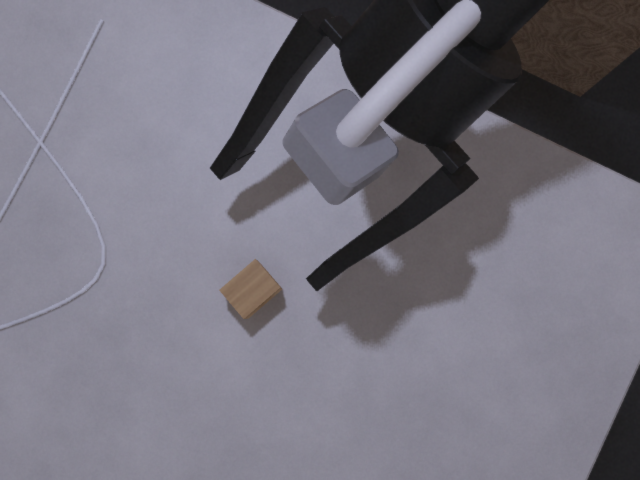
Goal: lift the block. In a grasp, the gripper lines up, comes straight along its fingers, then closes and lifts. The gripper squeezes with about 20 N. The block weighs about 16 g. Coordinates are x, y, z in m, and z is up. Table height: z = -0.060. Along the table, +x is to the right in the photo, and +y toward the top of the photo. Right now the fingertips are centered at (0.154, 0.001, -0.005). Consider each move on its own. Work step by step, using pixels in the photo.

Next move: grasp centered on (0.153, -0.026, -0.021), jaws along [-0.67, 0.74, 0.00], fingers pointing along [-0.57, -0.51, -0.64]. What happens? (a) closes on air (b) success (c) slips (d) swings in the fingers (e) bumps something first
Open fingertips: (229, 221) and (313, 314)
Their height above the table: 0.039 m
Way in: clear.
Between the pads: nothing. They close 0.006 m short of it.
Answer: a

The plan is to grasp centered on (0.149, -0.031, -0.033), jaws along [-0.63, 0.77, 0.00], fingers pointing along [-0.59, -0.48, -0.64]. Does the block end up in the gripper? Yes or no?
Open fingertips: (227, 228) and (304, 323)
Their height above the table: 0.027 m
Way in: clear.
The fingers overlap it by 0.006 m from their tips.
Width at the pads: 0.024 m
Once gripped, the pads press on it head-on.
Weight: about 16 g
Center of mass: (251, 289)
The pads can hold that.
Answer: Yes

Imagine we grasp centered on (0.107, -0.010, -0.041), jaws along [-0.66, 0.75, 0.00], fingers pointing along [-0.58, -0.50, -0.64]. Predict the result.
Open fingertips: (166, 201) and (244, 291)
Their height above the table: 0.019 m
Way in: a finger hits the block at (265, 271).
Answer: A finger hits the block on the way in.
